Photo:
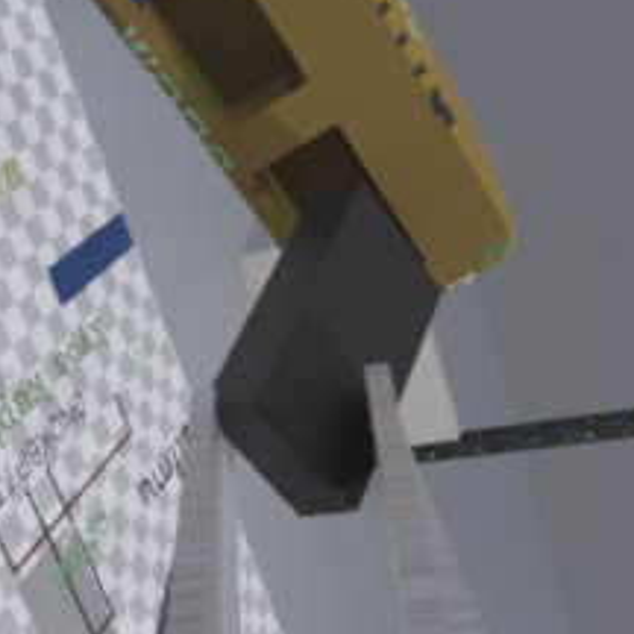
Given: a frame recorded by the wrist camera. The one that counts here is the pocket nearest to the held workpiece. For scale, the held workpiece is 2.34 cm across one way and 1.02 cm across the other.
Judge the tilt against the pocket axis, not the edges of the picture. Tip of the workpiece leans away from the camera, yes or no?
No

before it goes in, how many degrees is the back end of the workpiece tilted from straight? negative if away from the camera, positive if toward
-11°

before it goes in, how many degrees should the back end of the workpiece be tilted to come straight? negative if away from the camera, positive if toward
+11°

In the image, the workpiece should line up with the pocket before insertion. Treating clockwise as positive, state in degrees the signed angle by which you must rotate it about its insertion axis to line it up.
+2°

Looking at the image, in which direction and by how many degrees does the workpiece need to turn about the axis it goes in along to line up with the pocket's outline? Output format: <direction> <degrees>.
clockwise 2

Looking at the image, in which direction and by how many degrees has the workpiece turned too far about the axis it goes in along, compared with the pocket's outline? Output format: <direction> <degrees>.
counterclockwise 2

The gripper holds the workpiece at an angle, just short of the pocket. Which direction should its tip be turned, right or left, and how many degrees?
Left, 25 degrees

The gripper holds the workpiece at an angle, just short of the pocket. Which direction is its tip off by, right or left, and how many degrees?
Right, 25 degrees

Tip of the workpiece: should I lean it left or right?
Left.

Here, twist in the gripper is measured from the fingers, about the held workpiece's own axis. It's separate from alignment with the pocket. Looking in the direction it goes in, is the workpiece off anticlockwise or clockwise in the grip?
anticlockwise

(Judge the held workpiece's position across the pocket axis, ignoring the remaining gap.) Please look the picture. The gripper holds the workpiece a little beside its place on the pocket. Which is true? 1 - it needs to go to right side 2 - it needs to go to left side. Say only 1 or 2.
2

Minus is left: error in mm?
5.1 mm

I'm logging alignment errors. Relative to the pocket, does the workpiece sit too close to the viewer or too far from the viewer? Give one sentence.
It sits too far from the viewer.

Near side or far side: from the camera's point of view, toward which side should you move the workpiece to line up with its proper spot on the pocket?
Near side

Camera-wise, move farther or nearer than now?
Nearer
